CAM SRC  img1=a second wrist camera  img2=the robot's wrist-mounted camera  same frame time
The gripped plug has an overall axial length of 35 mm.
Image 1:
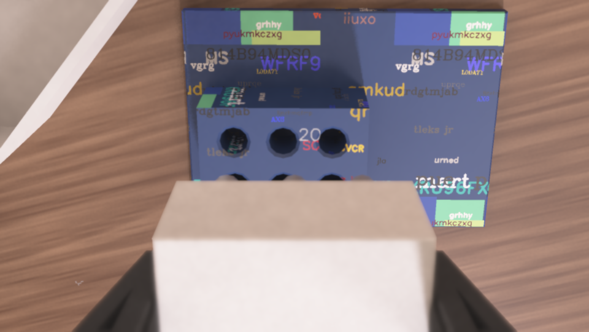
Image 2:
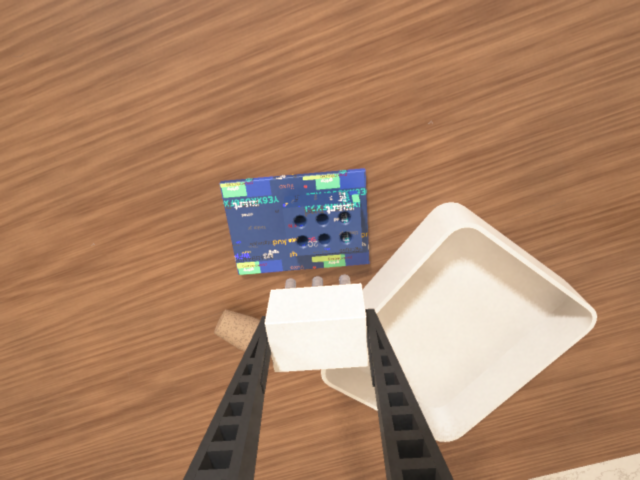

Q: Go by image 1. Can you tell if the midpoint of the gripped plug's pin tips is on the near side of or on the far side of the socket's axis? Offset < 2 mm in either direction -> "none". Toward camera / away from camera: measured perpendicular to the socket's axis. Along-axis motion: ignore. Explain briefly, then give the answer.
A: Image 1: leading end at [294, 218], socket at [283, 165]
Image 2: leading end at [318, 291], socket at [323, 229]
Let g be the gap along the axis, d the offset away from image 1's camera, and s the offset to the right in image 1
s ≈ 3.1 mm
In image 1 it looks 9.3 mm out along the axis: 0.38 g + 0.93 d - 0.02 s = 9.3
In image 2 it looks 27.9 mm out along the axis: 0.42 g - 0.9 d - 0.02 s = 27.9
Solving: g = 47.0 mm, d = -9.1 mm
So: Near side
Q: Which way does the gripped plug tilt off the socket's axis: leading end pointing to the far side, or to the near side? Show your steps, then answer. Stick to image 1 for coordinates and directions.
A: Leading end at [294, 218]
30 mm back along its center line: [294, 304]
If it were straight, that would be at [290, 311]
The difference has a component of 7.3 px to the near side
At about 6.01 px/mm, that's 7.3 / 6.01 = 1.2 mm
Its rear end leans asin(1.2 / 30) = 2° that way, so its leading end points to the far side
So: Far side
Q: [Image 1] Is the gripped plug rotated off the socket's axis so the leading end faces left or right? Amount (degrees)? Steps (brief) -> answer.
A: Leading end at [294, 218]
30 mm back along its center line: [294, 304]
If it were straight, that would be at [290, 311]
The difference has a component of 3.8 px right
At about 7.04 px/mm, that's 3.8 / 7.04 = 0.5 mm
Its rear end leans asin(0.5 / 30) = 1° that way, so its leading end points left
So: Left, 1 degree
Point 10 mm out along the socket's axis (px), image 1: [281, 181]
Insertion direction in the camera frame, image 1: [0.02, -0.38, 0.93]
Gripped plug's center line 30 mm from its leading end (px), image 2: [318, 337]
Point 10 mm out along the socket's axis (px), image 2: [323, 238]
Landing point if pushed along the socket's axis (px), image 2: [318, 244]
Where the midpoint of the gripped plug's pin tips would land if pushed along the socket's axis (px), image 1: [298, 131]
